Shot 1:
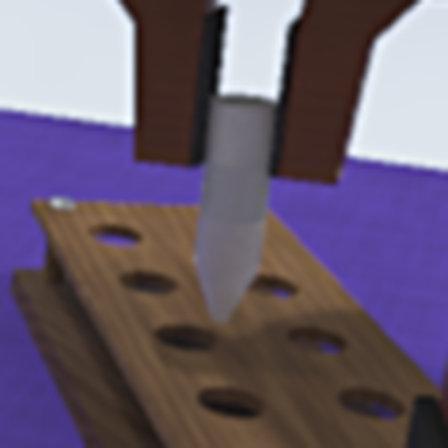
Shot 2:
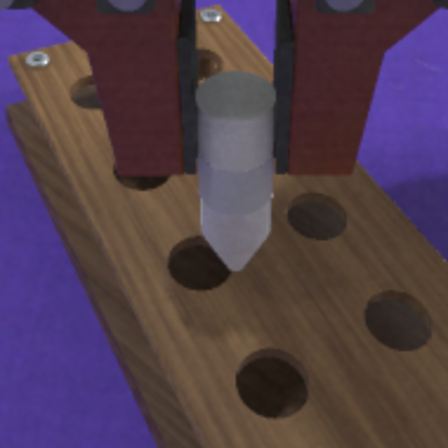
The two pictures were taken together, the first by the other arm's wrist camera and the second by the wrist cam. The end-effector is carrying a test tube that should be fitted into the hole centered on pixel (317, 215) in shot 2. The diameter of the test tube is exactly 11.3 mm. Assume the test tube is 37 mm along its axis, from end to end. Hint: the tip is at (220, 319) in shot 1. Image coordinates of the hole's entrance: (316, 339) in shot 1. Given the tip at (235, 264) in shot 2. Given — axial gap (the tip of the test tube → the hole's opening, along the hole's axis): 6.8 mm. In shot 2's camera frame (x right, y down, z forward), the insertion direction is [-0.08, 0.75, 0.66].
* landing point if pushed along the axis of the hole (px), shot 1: (213, 355)
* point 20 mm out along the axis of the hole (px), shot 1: (341, 236)
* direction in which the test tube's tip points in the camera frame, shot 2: [0.00, 0.78, 0.63]
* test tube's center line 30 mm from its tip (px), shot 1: (240, 145)

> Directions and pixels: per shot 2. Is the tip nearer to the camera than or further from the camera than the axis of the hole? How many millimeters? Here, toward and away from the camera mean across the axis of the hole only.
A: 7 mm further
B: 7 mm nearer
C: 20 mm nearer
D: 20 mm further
C

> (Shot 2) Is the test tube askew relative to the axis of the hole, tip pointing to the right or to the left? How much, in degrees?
right, 5°

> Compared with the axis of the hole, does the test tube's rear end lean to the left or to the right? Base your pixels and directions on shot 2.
left
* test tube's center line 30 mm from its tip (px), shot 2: (235, 133)
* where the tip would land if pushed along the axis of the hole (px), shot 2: (232, 287)
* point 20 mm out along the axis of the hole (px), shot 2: (334, 143)

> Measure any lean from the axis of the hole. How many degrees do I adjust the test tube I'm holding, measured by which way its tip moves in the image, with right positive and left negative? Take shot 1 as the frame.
-5°

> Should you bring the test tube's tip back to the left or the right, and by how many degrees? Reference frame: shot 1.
The left, 5°

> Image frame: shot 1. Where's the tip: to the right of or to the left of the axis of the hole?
left

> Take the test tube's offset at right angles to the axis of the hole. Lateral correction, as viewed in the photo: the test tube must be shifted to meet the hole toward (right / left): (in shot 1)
Right

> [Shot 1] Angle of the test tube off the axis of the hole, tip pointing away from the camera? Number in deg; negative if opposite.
-3

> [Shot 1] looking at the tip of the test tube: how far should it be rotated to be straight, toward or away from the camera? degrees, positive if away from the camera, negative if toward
+3°
